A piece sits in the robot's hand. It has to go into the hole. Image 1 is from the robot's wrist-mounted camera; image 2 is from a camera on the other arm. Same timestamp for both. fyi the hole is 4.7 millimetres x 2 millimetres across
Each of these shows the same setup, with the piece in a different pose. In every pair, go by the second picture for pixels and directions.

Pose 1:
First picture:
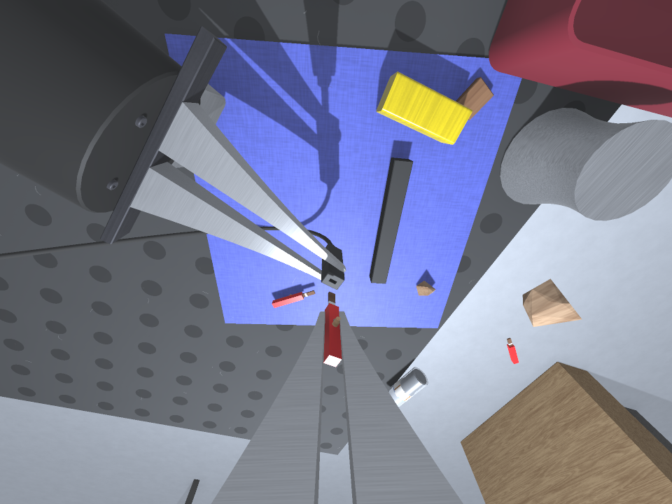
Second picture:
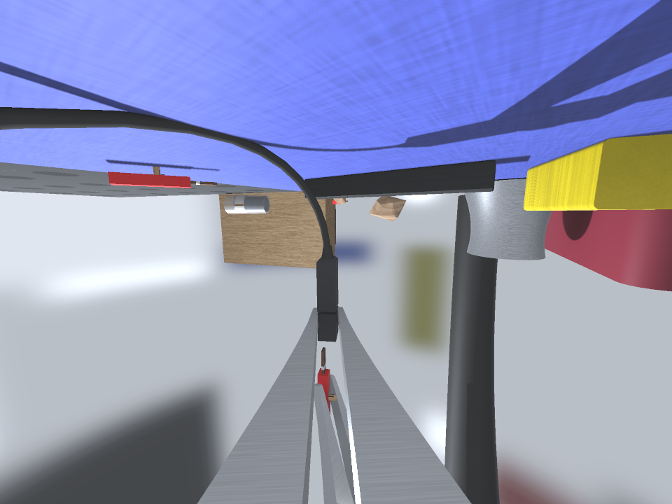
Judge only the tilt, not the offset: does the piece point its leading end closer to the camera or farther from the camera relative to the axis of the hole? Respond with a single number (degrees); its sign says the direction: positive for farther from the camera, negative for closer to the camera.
0
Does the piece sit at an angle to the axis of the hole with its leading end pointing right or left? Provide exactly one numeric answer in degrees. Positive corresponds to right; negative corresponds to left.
0
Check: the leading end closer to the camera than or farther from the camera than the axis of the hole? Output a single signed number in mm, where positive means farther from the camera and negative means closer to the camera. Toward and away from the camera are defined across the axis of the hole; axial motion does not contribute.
1.3
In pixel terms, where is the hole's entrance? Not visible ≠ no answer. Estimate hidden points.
[328, 336]

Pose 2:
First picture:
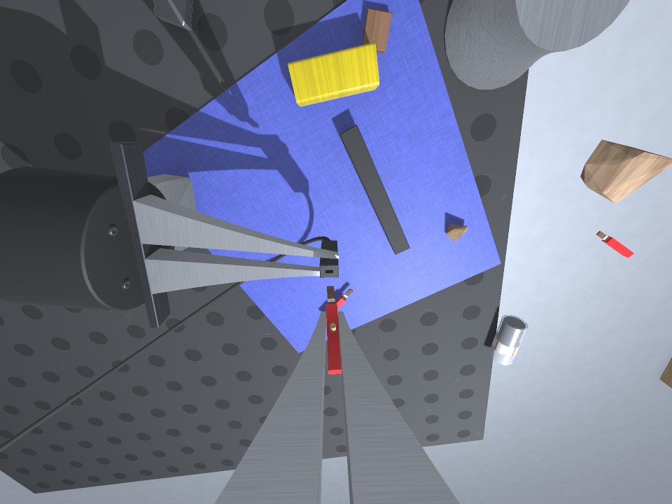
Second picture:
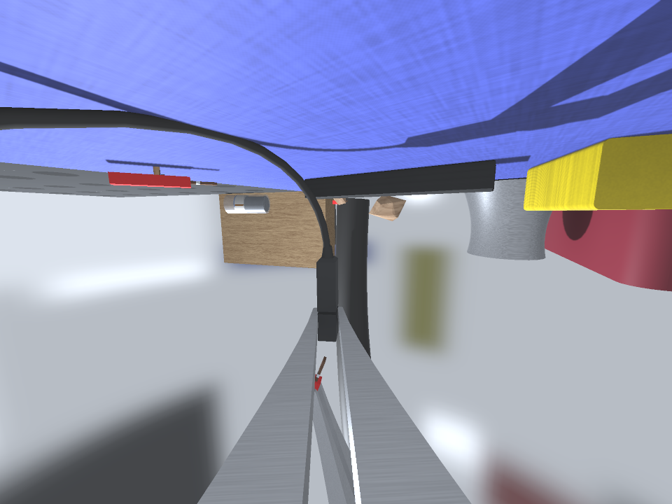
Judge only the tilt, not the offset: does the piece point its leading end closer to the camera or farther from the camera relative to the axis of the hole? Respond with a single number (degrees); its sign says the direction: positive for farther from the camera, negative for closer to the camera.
-6
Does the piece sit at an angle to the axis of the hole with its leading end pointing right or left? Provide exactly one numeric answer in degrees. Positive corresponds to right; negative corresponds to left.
21
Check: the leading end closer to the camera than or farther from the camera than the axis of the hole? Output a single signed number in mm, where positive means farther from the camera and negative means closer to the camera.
1.1
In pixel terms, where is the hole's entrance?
[328, 336]

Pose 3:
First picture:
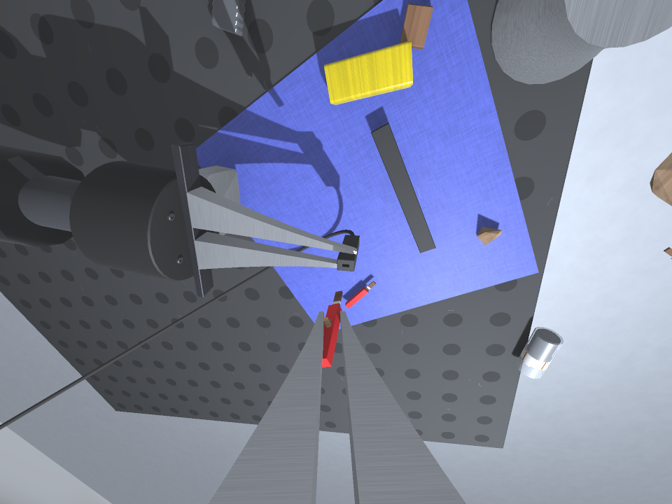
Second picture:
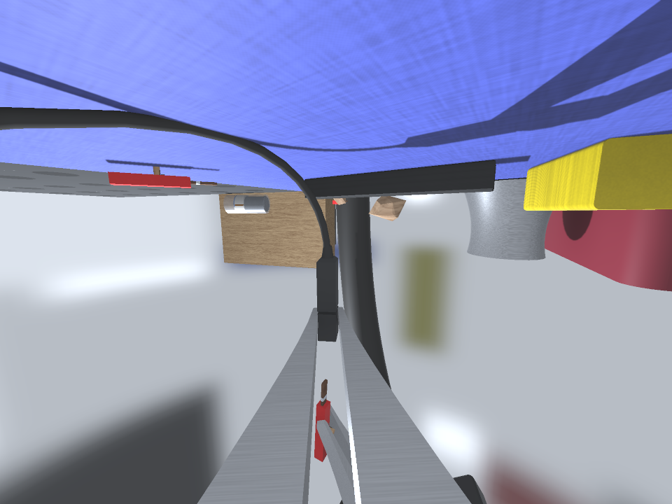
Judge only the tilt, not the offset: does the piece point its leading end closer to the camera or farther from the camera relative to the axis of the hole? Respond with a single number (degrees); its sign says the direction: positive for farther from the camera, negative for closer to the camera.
-1
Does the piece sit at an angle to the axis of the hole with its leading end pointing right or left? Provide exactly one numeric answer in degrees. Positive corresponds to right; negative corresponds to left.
3
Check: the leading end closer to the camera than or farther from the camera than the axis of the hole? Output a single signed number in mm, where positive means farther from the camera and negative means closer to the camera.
0.2
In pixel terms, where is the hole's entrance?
[328, 336]

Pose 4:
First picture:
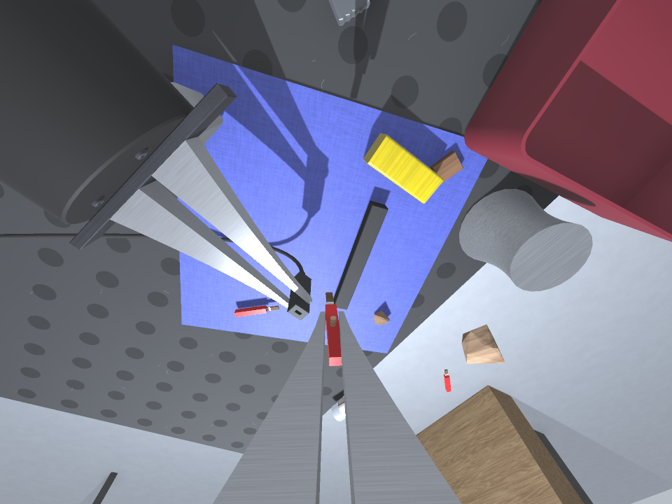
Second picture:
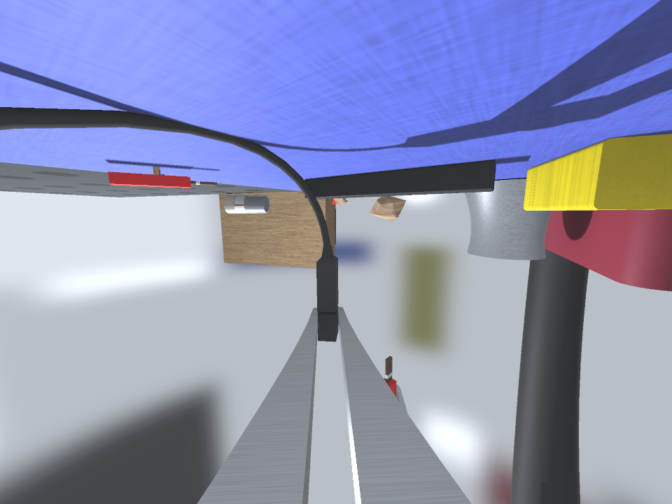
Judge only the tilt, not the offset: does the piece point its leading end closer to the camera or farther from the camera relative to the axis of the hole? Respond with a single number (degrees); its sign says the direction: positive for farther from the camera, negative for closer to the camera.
-2
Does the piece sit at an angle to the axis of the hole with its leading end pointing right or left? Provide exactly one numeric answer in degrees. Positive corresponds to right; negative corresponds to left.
-1
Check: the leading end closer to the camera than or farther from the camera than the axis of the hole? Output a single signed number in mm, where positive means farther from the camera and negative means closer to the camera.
-1.7
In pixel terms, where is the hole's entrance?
[328, 336]

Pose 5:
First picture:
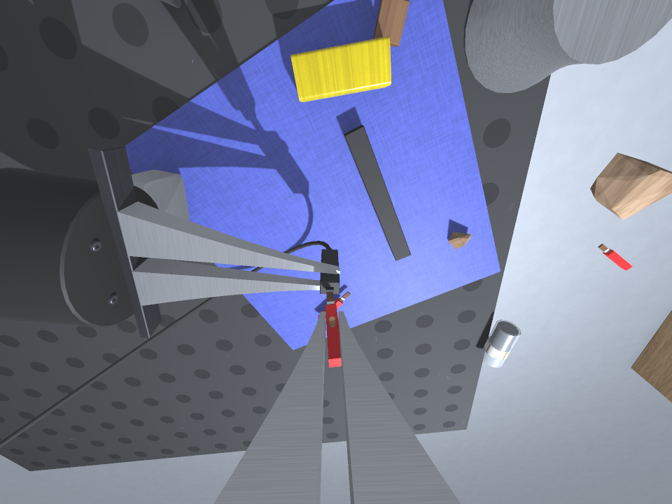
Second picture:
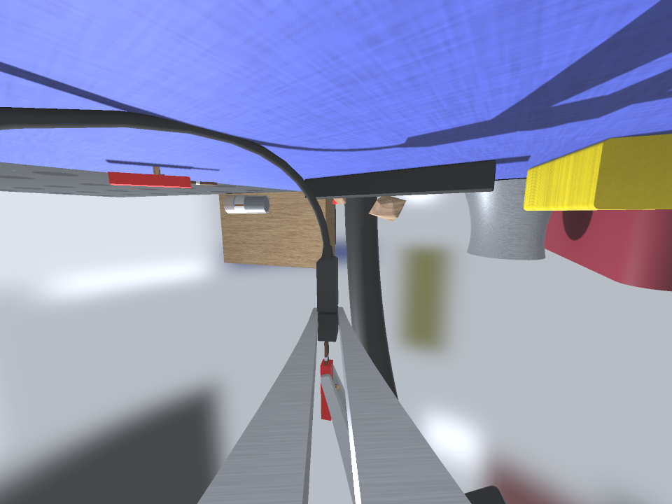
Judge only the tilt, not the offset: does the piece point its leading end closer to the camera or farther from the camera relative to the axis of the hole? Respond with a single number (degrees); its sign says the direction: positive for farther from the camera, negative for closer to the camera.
-3
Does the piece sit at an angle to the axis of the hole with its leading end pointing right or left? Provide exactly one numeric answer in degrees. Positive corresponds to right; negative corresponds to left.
0
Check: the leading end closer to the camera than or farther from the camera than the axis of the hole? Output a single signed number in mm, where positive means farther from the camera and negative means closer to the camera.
0.2
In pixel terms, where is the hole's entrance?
[328, 336]

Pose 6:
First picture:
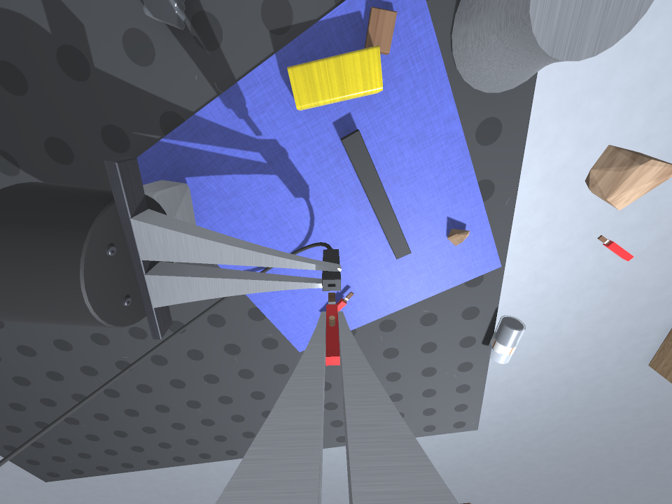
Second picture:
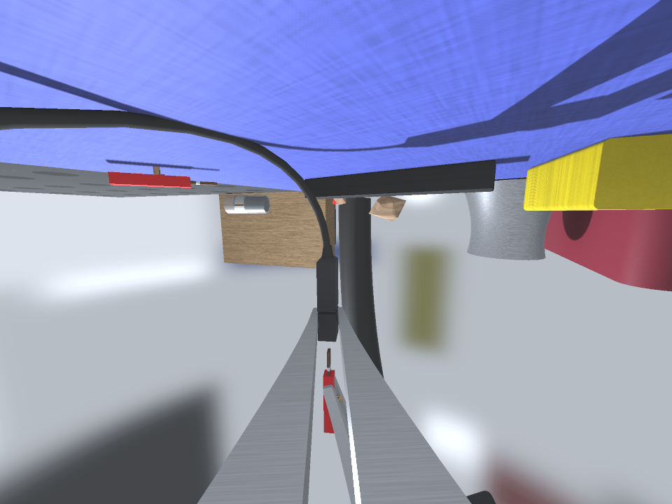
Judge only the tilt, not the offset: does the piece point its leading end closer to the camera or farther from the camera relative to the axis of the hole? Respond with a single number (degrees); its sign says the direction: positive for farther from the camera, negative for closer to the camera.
0
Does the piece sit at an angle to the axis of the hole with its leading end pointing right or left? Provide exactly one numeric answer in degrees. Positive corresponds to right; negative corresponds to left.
0
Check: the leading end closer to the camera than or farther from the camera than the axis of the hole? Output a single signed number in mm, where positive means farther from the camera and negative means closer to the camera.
0.0
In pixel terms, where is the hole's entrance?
[328, 336]
